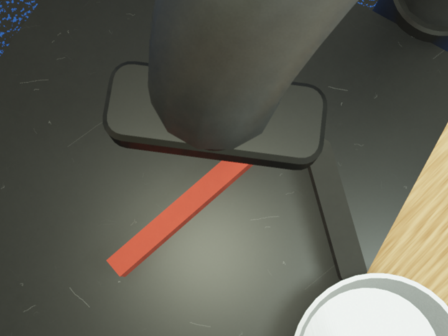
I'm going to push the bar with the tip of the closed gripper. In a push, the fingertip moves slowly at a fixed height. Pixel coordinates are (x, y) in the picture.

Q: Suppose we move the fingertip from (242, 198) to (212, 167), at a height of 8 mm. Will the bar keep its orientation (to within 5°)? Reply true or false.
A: false
